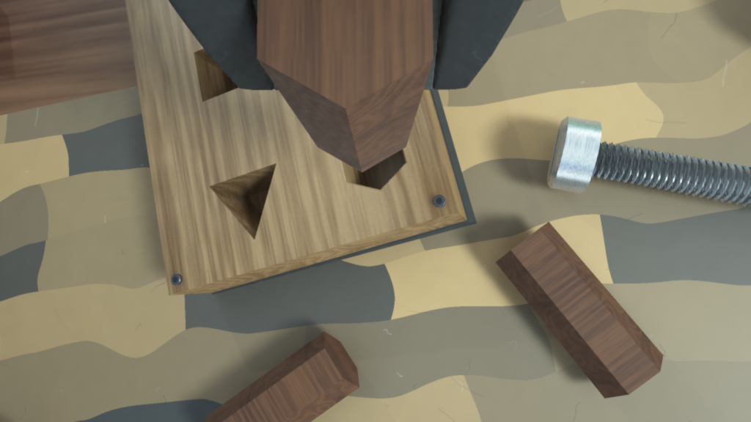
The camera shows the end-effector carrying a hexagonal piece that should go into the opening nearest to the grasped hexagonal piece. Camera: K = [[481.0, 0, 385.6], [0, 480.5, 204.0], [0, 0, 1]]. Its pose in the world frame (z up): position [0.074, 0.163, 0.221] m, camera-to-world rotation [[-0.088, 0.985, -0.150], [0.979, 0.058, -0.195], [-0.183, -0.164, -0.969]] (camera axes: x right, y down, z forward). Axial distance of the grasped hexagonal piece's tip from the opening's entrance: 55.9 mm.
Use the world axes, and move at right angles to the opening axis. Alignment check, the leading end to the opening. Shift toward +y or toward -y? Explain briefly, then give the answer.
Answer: Move to the right ≈ -15.1 mm, along [-0.08, 0.99, 0.09]
Move toward the bottom of the picture ≈ -5.3 mm, along [1.00, 0.09, -0.02]
y: -15.1 × 0.99 + -5.3 × 0.09 = -15.4 mm
Final answer: -y
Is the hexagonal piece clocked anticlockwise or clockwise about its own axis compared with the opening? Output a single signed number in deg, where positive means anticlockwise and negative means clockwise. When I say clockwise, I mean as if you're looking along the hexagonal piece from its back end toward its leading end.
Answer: -15
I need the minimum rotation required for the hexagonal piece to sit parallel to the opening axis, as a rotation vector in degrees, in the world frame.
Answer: [17, -3, -1]
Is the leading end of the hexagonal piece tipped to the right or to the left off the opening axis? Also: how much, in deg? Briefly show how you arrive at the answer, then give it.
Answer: Leading end at (361, 122)
50 mm back along its center line: (351, 53)
If it were straight, that would be at (271, 36)
The difference has a component of 76.4 px to the right
At about 5.34 px/mm, that's 76.4 / 5.34 = 14.3 mm
Its back end leans asin(14.3 / 50) = 17° that way, so its leading end points to the left
Final answer: Left, 17°
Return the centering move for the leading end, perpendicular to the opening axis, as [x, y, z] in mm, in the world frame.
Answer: [-4.0, -15.5, -1.3]
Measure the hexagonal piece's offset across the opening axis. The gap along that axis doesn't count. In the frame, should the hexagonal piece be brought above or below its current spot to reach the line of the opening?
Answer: Above
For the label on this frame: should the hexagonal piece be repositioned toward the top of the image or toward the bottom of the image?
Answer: Top
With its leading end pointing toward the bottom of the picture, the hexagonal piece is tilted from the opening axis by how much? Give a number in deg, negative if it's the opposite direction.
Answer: -4
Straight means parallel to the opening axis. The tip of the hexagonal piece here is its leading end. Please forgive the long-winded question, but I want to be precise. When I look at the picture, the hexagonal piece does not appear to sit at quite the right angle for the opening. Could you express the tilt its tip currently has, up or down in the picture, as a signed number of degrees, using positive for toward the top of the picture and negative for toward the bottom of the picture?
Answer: +4°
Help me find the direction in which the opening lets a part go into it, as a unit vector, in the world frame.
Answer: [-0.03, 0.09, -1.00]
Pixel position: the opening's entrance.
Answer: (370, 154)
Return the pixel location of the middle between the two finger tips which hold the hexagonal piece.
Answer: (353, 83)
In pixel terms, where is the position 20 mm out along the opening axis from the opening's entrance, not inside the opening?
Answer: (353, 141)
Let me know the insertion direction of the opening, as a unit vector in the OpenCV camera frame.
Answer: [0.27, 0.14, 0.95]
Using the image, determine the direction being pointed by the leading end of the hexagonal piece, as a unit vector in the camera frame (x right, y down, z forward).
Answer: [-0.02, 0.07, 1.00]
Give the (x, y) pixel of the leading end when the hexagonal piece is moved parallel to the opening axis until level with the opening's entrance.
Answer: (408, 165)
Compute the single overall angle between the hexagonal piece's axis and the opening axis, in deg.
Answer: 17°
